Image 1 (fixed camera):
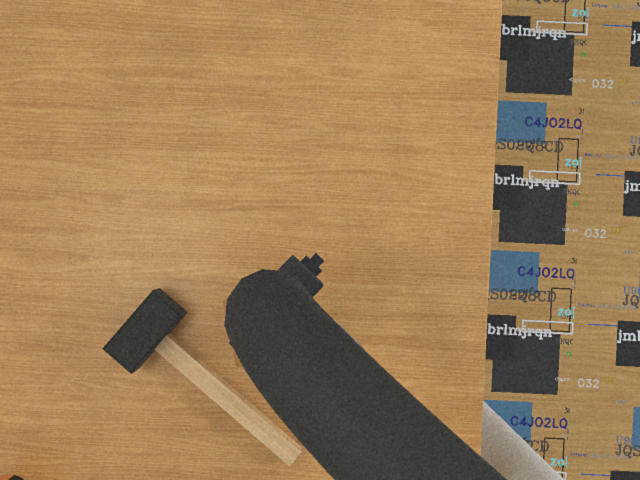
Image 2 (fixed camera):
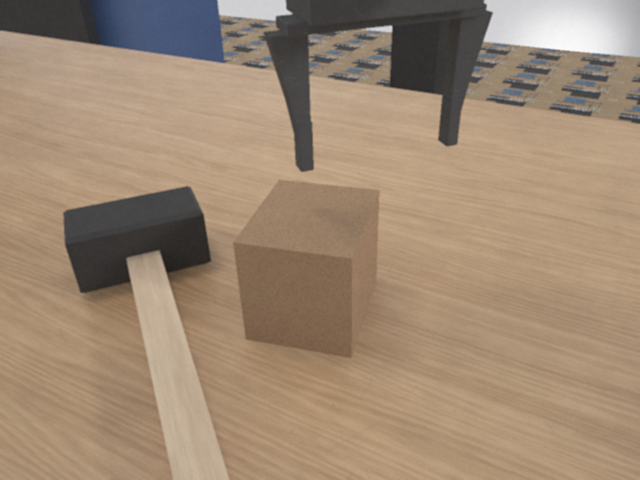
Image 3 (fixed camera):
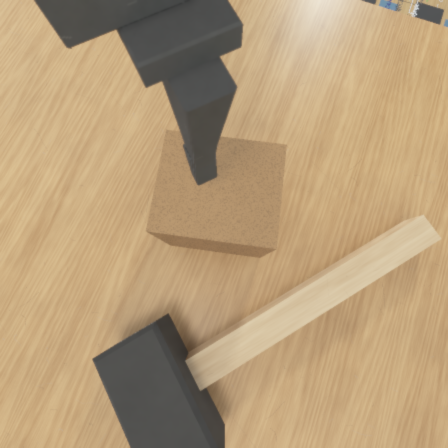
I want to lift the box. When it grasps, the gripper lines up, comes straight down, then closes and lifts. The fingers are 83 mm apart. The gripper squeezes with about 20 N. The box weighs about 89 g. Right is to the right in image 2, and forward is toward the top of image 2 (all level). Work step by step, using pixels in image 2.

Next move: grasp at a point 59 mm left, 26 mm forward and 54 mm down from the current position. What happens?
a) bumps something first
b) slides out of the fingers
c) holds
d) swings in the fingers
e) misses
Open fingertips: [224, 226] and [342, 203]
Their height above the table: 43 mm
Way in: clear.
The fingers overlap it by 27 mm from their tips.
They meet a corner or a slope.
That's too steep for friction to hold.
Answer: b
